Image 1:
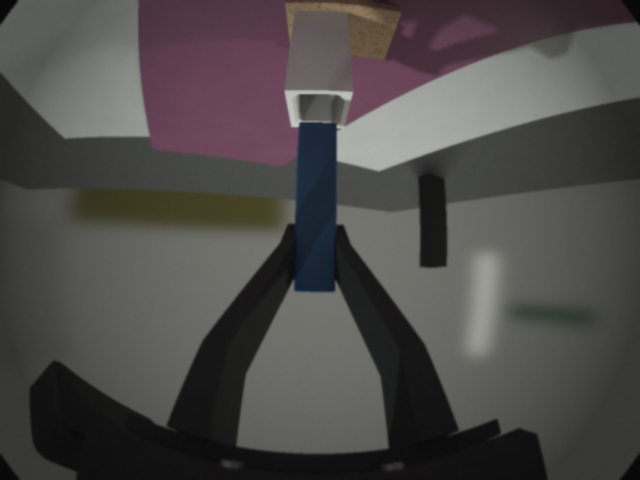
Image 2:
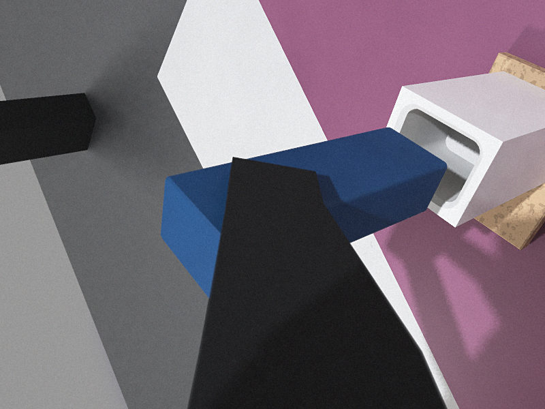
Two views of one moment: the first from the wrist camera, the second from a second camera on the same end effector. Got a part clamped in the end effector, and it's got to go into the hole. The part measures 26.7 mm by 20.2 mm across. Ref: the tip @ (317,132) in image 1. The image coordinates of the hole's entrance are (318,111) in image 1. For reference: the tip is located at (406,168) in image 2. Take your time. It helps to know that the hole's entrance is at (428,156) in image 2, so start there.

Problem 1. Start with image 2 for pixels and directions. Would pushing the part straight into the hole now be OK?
Yes. It's lined up and straight, so slide it straight in.
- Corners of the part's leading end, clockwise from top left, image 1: (299,121), (336,122), (332,142), (302,142)
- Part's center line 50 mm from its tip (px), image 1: (315,218)
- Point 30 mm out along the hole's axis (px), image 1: (317,154)
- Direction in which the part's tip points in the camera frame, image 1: [0.02, -1.00, 0.03]
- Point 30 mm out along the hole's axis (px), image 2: (377,172)
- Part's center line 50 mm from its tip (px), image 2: (301,202)
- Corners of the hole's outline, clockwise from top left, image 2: (407,105), (481,147), (449,208), (384,163)
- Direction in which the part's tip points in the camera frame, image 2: [0.77, -0.24, 0.59]
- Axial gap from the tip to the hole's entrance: 17 mm
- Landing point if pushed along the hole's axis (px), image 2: (434,159)
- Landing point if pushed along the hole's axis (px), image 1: (318,108)
